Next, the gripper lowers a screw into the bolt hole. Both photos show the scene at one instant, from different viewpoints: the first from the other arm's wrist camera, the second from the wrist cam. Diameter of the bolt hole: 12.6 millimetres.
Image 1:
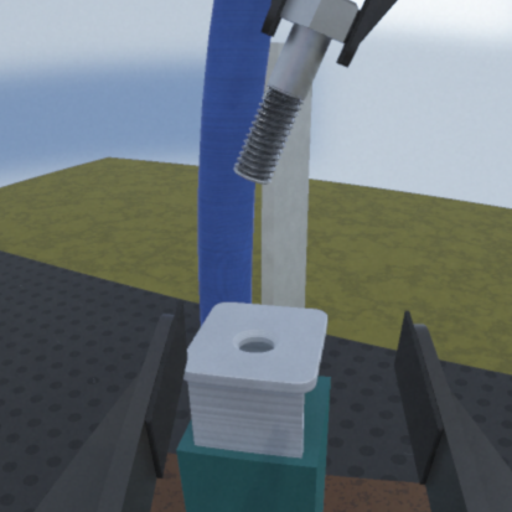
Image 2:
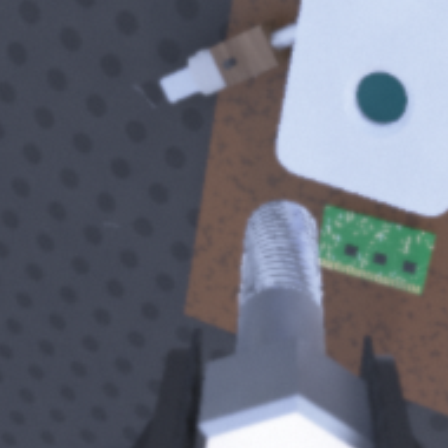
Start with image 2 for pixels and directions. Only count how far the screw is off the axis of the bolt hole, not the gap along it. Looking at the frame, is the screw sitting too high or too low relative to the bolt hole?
Too low
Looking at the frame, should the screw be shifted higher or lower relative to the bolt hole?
Higher
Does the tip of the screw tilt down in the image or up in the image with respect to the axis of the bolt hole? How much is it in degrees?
Up, 3.1 deg
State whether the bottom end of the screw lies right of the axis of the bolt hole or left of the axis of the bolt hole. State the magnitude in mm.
Left, 1.2 mm
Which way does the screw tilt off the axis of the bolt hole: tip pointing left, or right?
Left
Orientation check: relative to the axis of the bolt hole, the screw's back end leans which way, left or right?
Right
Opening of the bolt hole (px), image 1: (256, 340)
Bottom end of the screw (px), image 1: (251, 176)
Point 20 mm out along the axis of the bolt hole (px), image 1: (255, 287)
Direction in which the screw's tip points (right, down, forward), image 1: [-0.40, 0.85, 0.35]
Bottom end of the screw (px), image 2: (281, 230)
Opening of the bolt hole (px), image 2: (378, 101)
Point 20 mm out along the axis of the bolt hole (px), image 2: (353, 127)
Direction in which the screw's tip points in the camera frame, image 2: [-0.06, -0.52, 0.85]
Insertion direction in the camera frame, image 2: [0.30, -0.45, 0.84]
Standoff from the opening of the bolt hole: 58.3 mm
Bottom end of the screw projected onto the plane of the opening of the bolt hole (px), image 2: (372, 129)
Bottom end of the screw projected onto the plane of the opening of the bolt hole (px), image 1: (252, 350)
